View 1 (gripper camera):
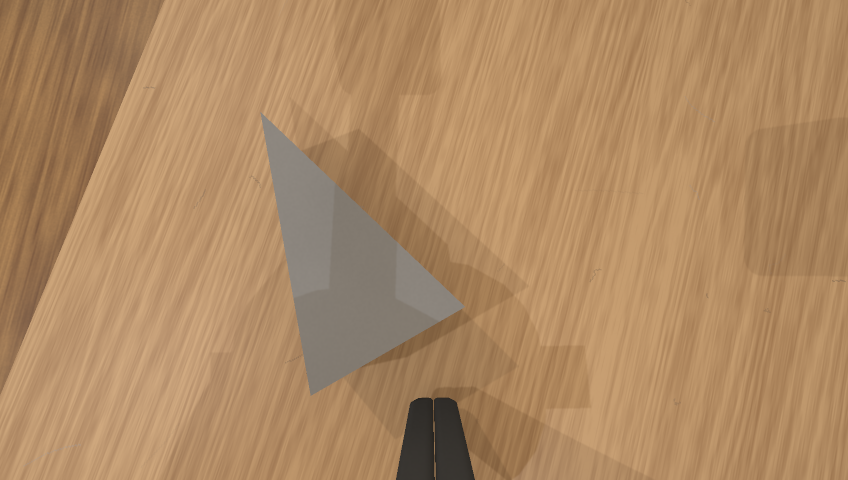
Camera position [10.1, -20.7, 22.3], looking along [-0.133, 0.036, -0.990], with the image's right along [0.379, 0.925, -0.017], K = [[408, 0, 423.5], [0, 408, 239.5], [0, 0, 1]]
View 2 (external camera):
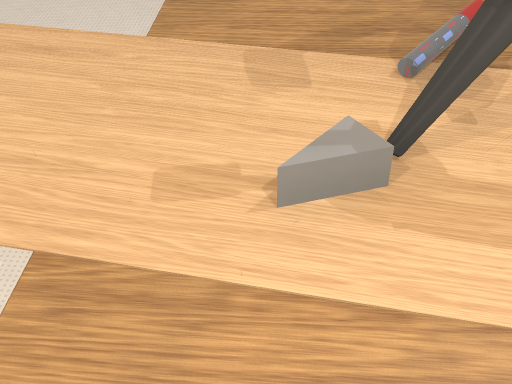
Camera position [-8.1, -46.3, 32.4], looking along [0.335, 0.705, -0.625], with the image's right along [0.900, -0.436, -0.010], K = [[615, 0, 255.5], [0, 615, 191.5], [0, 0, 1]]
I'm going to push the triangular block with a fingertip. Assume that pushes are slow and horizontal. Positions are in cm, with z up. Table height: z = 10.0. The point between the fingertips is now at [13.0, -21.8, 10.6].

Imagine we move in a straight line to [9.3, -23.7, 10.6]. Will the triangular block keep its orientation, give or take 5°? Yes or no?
No
